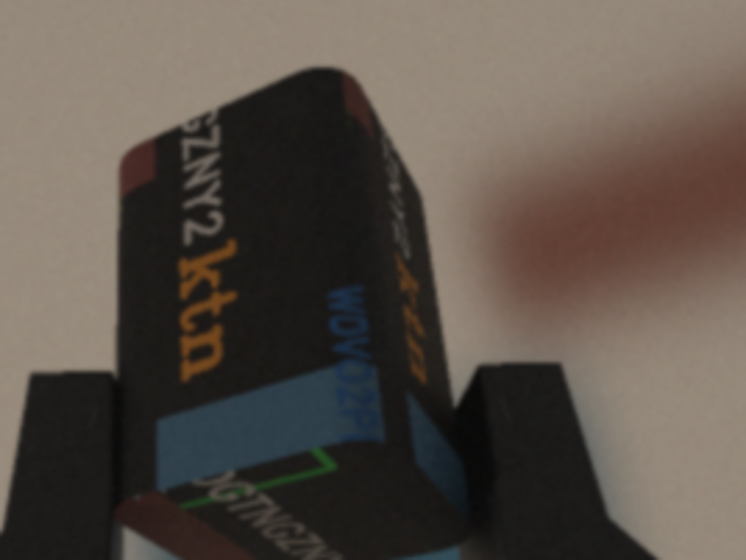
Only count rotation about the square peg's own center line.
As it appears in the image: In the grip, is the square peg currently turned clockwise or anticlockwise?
anticlockwise
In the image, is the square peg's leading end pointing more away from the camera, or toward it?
away
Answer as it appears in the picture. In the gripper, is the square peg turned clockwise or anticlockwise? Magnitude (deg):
30 degrees anticlockwise
